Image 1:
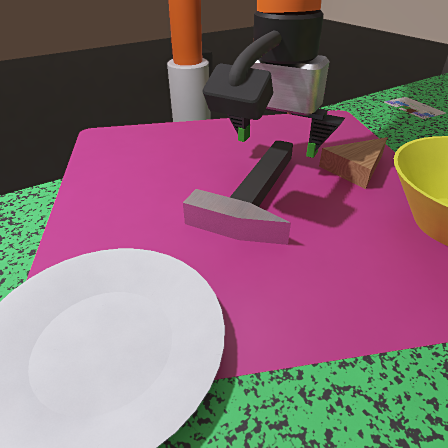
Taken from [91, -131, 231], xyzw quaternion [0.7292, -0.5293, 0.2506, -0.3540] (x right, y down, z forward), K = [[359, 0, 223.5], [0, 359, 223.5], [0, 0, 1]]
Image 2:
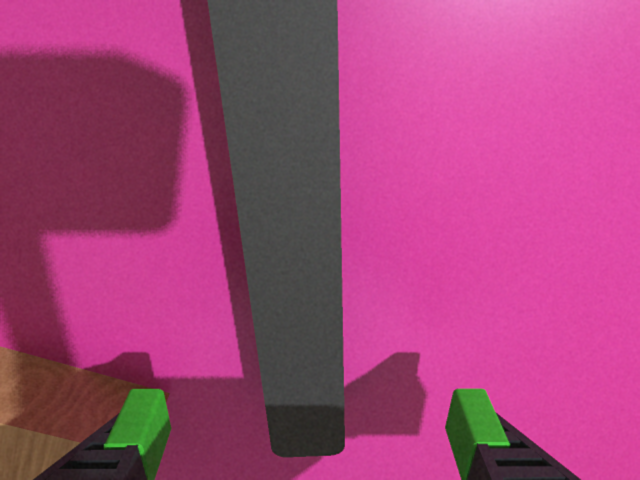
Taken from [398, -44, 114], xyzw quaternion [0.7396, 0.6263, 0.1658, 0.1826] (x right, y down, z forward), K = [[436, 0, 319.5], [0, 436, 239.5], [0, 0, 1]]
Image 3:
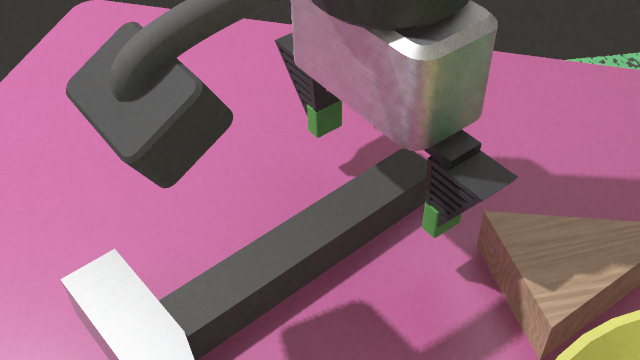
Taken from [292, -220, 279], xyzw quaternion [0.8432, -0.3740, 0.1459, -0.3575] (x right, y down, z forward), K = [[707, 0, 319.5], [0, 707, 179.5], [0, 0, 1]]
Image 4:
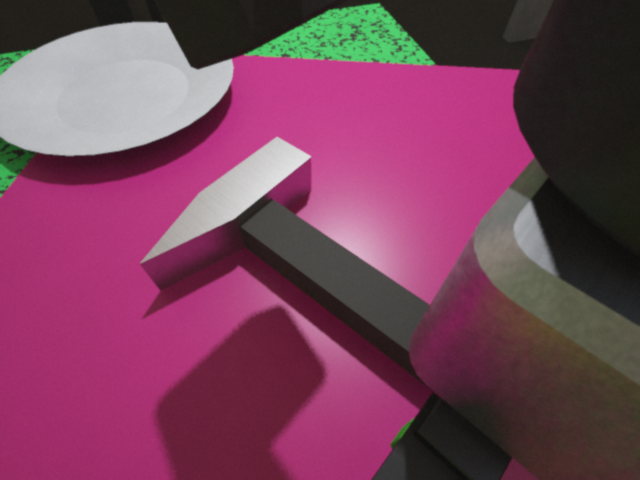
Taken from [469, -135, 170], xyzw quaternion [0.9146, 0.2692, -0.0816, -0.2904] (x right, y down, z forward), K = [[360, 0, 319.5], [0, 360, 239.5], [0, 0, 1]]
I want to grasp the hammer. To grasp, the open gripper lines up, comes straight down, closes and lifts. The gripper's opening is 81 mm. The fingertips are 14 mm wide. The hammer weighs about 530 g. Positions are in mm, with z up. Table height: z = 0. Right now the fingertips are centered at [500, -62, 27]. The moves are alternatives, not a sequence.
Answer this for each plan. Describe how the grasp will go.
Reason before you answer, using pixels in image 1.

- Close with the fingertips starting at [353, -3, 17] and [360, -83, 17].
Open fingertips: [186, 211] and [267, 221]
Their height above the table: 17 mm
Way in: a finger hits the hammer at [268, 212].
Answer: A finger hits the hammer on the way in.

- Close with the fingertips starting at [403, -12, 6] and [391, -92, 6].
Open fingertips: [212, 194] and [281, 213]
Their height above the table: 6 mm
Way in: clear.
The fingers overlap it by 14 mm from their tips.
Width at the pads: 24 mm
Once gripped, the pads press on it head-on.
Weight: about 530 g
Center of mass: [231, 212], 29 mm horizontally from the middle of where it's gripped
The pads can hold that.
Answer: It's held firmly, and lifts cleanly.

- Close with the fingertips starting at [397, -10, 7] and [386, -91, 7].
Open fingertips: [209, 197] and [279, 216]
Their height above the table: 7 mm
Way in: clear.
The fingers overlap it by 14 mm from their tips.
Width at the pads: 23 mm
Once gripped, the pads press on it head-on.
Weight: about 530 g
Center of mass: [231, 212], 23 mm horizontally from the middle of where it's gripped
The pads can hold that.
Answer: It's held firmly, and lifts cleanly.

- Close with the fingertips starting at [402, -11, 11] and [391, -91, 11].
Open fingertips: [211, 191] and [281, 210]
Their height above the table: 11 mm
Way in: clear.
The fingers overlap it by 10 mm from their tips.
Width at the pads: 24 mm
Once gripped, the pads press on it head-on.
Weight: about 530 g
Center of mass: [231, 212], 28 mm horizontally from the middle of where it's gripped
The pads can hold that.
Answer: It's held firmly, and lifts cleanly.

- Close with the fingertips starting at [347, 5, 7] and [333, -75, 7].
Open fingertips: [178, 220] and [251, 246]
Their height above the table: 7 mm
Way in: clear.
The fingers overlap it by 20 mm from their tips.
They meet a corner or a slope.
That's too steep for friction to hold.
Answer: It slips out as the fingers close.

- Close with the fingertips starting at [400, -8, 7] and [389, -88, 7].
Open fingertips: [208, 194] and [277, 213]
Their height above the table: 7 mm
Way in: clear.
The fingers overlap it by 13 mm from their tips.
Width at the pads: 25 mm
Once gripped, the pads press on it head-on.
Weight: about 530 g
Center of mass: [231, 212], 26 mm horizontally from the middle of where it's gripped
The pads can hold that.
Answer: It's held firmly, and lifts cleanly.
